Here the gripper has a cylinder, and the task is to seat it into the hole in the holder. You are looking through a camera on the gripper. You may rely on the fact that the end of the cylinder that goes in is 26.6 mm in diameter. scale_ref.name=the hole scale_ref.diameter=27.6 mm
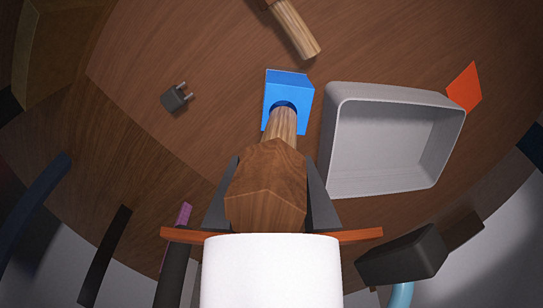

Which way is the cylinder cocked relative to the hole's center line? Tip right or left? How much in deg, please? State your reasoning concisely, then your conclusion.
Tip at (283, 118)
50 mm back along its center line: (278, 145)
If it were straight, that would be at (286, 148)
The difference has a component of 8.3 px left
At about 1.37 px/mm, that's 8.3 / 1.37 = 6.1 mm
Its back end leans asin(6.1 / 50) = 7° that way, so its tip points right
Answer: right, 7°

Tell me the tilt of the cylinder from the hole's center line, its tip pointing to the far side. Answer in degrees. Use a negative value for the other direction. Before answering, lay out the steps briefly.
If it were straight, the cylinder would be seen about 26° from end-on
It's seen about 23° from end-on
Its back end leans 26 - 23 = 3° to the near side, so its tip points to the far side
Answer: 3

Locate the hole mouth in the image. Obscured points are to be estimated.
(283, 113)

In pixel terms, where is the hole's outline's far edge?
(284, 126)

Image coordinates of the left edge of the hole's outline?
(268, 115)

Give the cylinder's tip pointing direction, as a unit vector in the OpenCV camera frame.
[0.13, -0.54, 0.83]

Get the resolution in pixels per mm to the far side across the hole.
0.9

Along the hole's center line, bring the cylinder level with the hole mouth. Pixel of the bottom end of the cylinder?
(283, 116)

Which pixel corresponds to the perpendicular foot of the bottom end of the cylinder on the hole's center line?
(283, 116)
